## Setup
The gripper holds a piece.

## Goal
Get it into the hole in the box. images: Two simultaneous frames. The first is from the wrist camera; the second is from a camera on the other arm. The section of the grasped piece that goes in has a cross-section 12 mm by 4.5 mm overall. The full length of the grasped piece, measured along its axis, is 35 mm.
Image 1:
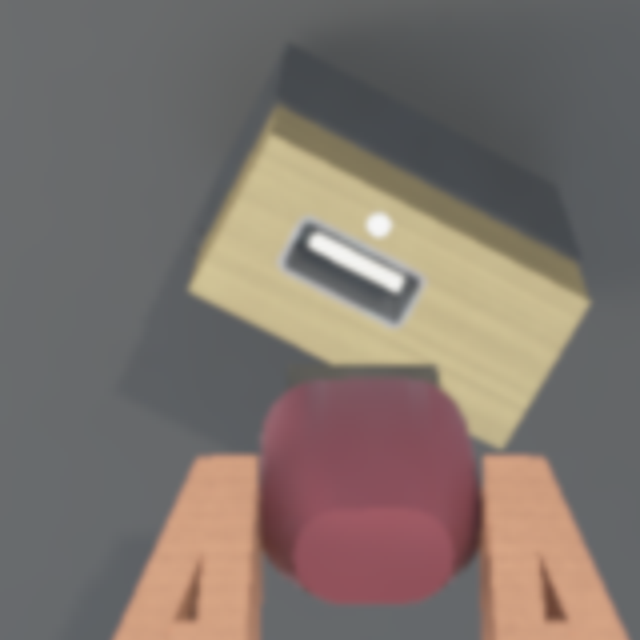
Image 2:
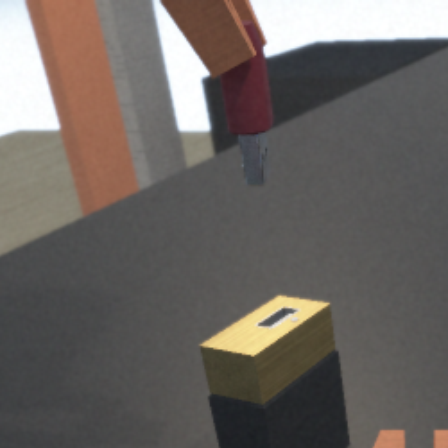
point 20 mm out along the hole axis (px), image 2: (266, 245)
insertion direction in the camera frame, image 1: [0.00, -0.36, 0.93]

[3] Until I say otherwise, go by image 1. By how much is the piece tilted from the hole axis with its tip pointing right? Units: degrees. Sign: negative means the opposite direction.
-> -1.4
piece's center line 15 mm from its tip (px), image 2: (249, 114)
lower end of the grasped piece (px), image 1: (362, 389)
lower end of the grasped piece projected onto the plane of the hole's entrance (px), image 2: (281, 318)
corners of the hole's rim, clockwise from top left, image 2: (255, 325), (283, 307), (299, 309), (272, 328)
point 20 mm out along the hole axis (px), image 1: (350, 336)

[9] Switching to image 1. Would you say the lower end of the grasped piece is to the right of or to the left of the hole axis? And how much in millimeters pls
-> 1.1 mm right

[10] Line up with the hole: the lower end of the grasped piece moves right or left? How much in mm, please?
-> 1.1 mm left
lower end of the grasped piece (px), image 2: (259, 178)

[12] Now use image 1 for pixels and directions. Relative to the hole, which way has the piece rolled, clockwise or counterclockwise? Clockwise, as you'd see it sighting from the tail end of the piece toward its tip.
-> counterclockwise

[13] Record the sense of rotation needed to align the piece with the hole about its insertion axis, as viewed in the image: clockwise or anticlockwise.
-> clockwise
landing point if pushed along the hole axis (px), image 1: (363, 261)

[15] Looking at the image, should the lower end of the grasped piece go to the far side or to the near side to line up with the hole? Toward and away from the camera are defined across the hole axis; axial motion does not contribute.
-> far side
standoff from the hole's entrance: 37.3 mm
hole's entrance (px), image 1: (352, 272)
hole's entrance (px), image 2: (278, 317)
